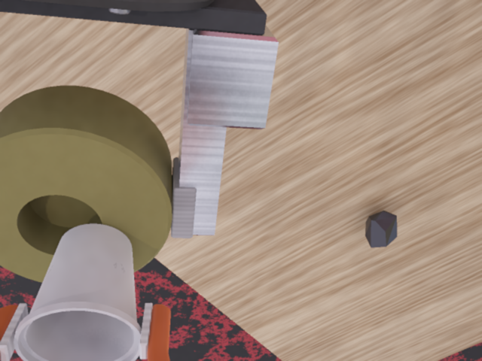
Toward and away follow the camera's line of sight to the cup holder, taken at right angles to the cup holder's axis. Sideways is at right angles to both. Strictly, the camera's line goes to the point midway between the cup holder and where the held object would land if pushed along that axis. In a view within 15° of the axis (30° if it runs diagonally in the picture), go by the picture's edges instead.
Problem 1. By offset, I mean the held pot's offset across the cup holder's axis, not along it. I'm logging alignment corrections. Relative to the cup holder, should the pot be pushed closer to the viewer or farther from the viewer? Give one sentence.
It should be pushed closer to the viewer.

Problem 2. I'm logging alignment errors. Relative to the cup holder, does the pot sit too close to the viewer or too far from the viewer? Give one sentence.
It sits too far from the viewer.

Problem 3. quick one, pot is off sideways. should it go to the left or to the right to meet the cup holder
to the left

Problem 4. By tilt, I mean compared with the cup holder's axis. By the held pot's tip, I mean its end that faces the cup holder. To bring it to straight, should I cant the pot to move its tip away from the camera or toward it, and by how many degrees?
Tip away from the camera, 3°
